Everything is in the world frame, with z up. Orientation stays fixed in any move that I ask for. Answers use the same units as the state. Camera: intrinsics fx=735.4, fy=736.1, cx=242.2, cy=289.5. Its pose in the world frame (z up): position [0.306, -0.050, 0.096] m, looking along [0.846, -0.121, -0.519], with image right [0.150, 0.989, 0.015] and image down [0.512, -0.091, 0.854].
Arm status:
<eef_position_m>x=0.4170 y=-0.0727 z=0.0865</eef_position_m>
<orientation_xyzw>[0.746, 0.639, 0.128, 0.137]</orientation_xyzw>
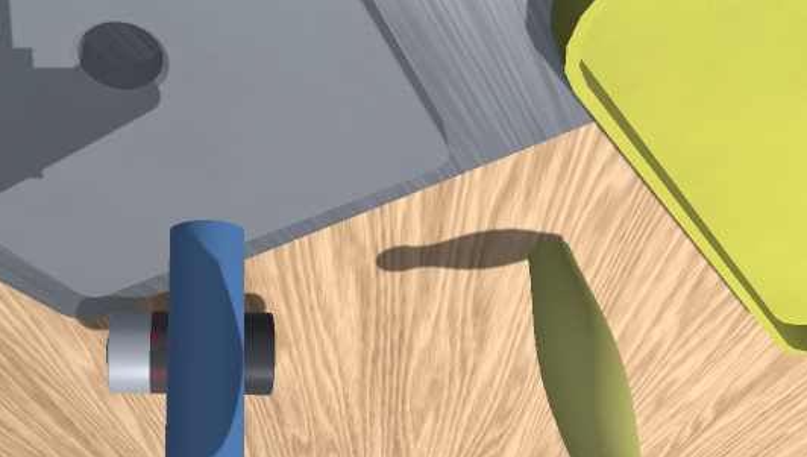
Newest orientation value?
[0.746, 0.639, 0.128, 0.137]

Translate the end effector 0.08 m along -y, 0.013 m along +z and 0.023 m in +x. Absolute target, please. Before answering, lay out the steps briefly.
Now at x=0.4170 y=-0.0727 z=0.0865
Move by x=0.0230 y=-0.0800 z=0.0130
x: 0.4170 + 0.0230 = 0.4400
y: -0.0727 - 0.0800 = -0.1527
z: 0.0865 + 0.0130 = 0.0995
So: x=0.4400 y=-0.1527 z=0.0995
